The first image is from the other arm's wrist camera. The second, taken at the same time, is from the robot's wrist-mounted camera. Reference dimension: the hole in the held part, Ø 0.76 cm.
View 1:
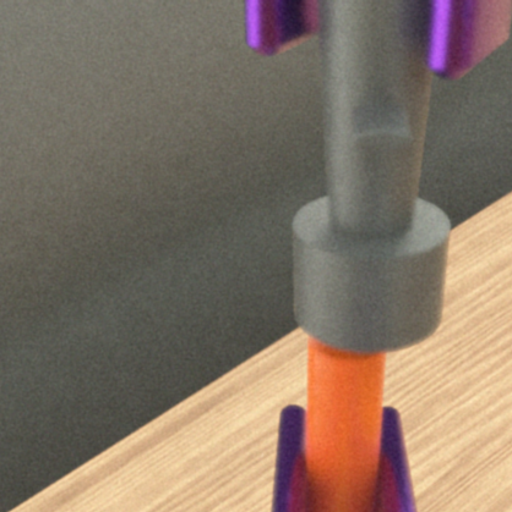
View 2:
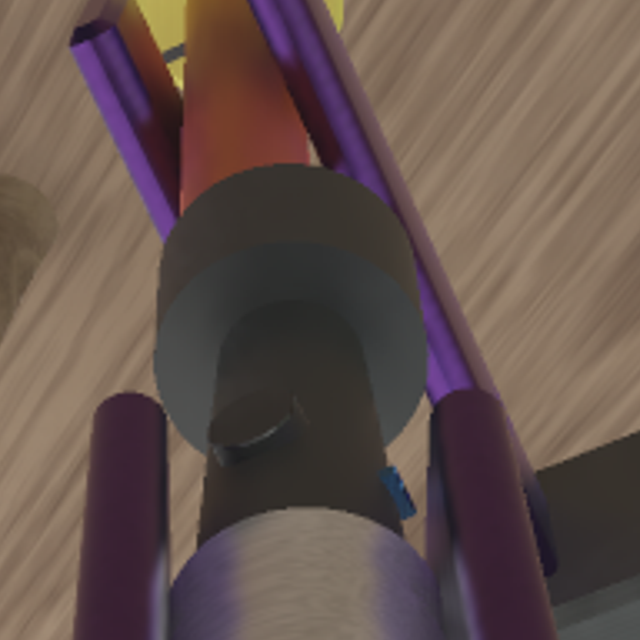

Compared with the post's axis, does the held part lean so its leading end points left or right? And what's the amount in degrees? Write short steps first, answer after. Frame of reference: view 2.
Leading end at [286, 278]
20 mm back along its center line: [297, 488]
If it were straight, that would be at [300, 473]
The difference has a component of 4.0 px left
At about 23.15 px/mm, that's 4.0 / 23.15 = 0.2 mm
Its tail end leans asin(0.2 / 20) = 1° that way, so its leading end points right
=> right, 1 degree
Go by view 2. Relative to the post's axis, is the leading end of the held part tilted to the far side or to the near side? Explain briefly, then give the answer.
If it were straight, the held part would be seen about 25° from end-on
It's seen about 27° from end-on
Its tail end leans 27 - 25 = 2° to the far side, so its leading end points to the near side
=> near side
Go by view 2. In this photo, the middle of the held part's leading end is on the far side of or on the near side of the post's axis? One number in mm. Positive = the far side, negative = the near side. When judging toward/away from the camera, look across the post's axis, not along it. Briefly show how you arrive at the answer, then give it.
View 2: leading end at [286, 278], post at [249, 253]
View 1: leading end at [368, 314], post at [347, 339]
Let g be the gap along the axis, d the offset away from view 2's camera, and s the offset to the right in view 2
s ≈ 1.9 mm
In view 2 it looks 1.3 mm out along the axis: 0.41 g + 0.91 d - 0.02 s = 1.3
In view 1 it looks 2.3 mm out along the axis: 0.86 g - 0.49 d - 0.17 s = 2.3
Solving: g = 3.1 mm, d = 0.1 mm
=> +0.1
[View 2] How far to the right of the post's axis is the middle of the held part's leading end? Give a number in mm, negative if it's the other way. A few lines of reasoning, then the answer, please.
Leading end at [286, 278], post at [249, 253]
Gap along the axis ≈ 3.1 mm
Pushed straight on, it lands at [285, 253]
Its miss has a component of 36.0 px right
Scale that way ≈ 19.28 px/mm
Offset = 36.0 / 19.28 = 1.9 mm
=> +1.9
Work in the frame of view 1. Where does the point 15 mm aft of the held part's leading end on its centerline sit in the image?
[373, 153]
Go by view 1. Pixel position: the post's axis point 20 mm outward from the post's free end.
[356, 124]
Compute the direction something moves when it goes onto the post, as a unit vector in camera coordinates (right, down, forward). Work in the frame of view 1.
[-0.01, 0.84, 0.55]
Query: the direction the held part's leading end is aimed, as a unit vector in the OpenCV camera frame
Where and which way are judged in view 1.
[0.01, 0.82, 0.57]
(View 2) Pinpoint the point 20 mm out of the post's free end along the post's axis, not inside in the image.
[256, 439]
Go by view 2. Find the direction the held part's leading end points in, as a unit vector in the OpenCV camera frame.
[0.00, -0.49, 0.87]
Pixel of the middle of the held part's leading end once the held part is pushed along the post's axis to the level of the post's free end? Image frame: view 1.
[366, 344]
